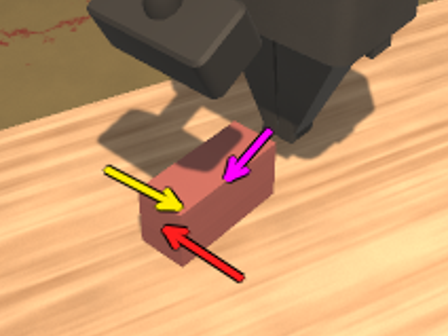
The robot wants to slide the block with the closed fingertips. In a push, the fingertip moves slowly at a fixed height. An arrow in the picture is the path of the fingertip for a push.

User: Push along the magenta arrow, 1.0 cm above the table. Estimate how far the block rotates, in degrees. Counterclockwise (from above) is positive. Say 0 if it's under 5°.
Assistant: 0
